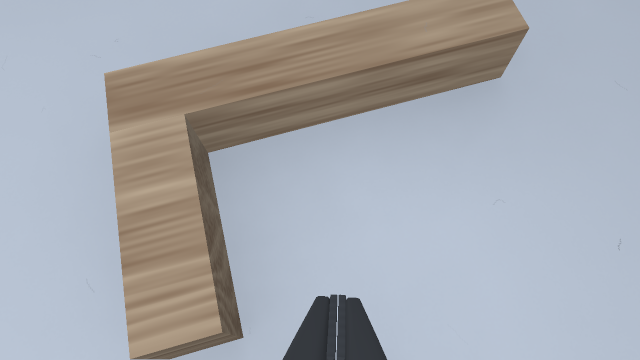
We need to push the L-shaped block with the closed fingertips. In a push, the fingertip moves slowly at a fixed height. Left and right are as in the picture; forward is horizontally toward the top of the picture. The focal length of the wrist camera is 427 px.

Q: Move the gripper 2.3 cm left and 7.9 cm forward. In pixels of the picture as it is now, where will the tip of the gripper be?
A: (254, 35)

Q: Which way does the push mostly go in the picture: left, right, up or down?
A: up

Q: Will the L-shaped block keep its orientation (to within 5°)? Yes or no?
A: Yes

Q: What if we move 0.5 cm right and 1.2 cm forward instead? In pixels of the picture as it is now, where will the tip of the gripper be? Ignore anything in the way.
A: (358, 271)

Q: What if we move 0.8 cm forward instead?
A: (336, 288)
